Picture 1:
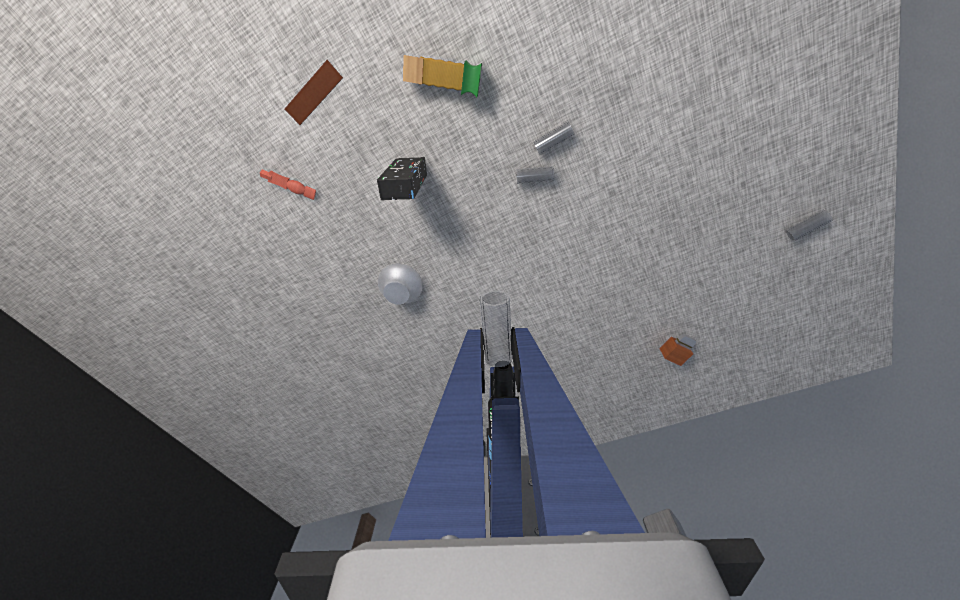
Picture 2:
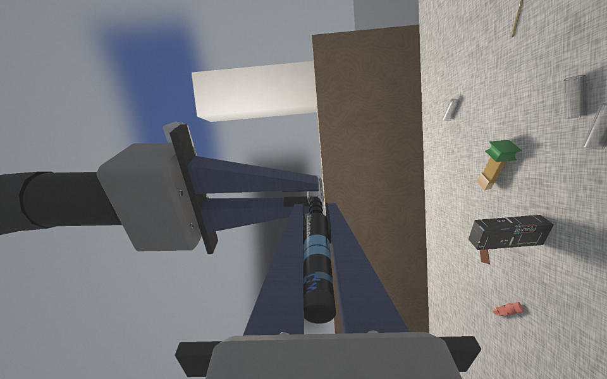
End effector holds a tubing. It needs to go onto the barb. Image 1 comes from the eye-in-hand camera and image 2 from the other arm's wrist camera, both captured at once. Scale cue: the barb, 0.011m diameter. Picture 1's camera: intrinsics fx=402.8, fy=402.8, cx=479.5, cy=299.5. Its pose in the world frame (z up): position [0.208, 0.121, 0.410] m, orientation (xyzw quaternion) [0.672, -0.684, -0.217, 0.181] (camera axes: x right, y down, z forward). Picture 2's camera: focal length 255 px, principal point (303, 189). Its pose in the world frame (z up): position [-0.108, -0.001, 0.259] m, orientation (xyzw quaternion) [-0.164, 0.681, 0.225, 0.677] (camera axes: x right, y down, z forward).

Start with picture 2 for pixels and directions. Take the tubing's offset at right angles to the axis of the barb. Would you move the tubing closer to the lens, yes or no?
Yes
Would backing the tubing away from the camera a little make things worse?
Yes
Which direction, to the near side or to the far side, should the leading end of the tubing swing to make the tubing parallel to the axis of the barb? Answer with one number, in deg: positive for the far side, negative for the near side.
3
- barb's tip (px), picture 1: (503, 365)
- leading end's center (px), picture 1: (498, 358)
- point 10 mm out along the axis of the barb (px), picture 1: (503, 350)
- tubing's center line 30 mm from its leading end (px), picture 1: (495, 308)
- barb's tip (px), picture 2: (315, 201)
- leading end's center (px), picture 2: (315, 200)
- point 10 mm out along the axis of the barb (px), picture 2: (315, 194)
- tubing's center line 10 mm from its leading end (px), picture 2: (315, 194)
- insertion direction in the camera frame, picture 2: [-0.03, 0.53, -0.85]
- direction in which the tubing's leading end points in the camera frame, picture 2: [-0.01, 0.49, -0.87]
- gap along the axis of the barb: 4.7 mm
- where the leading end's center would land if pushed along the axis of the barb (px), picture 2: (315, 203)
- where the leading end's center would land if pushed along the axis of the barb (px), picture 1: (498, 365)
